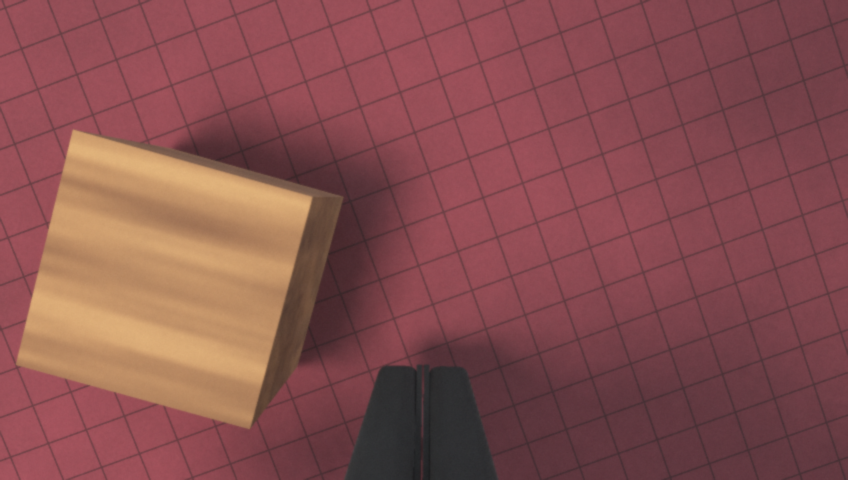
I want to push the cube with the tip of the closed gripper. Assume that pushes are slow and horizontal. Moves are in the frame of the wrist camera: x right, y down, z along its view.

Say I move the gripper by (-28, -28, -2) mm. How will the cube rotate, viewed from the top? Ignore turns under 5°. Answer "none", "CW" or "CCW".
CCW

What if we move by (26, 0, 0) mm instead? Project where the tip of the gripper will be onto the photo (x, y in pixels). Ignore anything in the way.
(564, 377)
